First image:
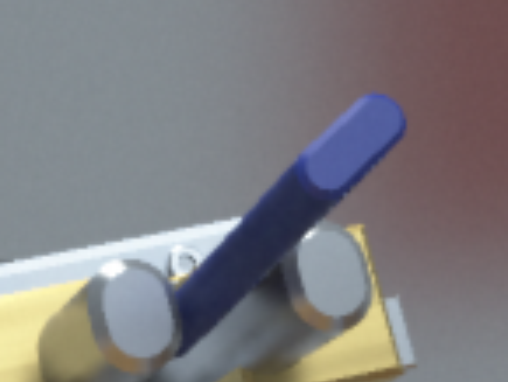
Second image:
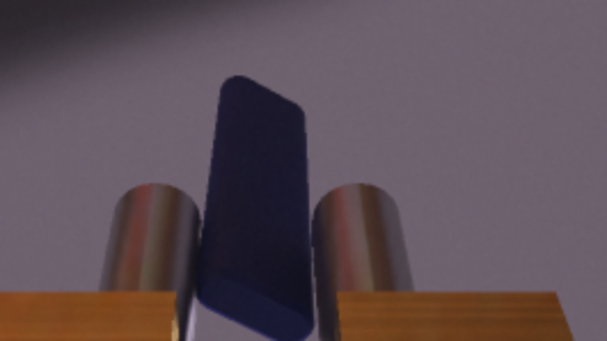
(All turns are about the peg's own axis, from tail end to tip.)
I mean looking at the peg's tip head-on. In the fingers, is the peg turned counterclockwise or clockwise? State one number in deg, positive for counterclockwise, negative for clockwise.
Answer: 30.0
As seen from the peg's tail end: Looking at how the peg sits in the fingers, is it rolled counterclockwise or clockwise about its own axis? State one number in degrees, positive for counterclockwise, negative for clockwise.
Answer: -30.0
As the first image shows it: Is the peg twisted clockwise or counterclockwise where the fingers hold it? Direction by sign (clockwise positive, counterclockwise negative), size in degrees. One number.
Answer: -30.0
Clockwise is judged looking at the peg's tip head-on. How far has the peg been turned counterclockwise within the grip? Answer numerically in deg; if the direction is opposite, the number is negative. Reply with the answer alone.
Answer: 30.0
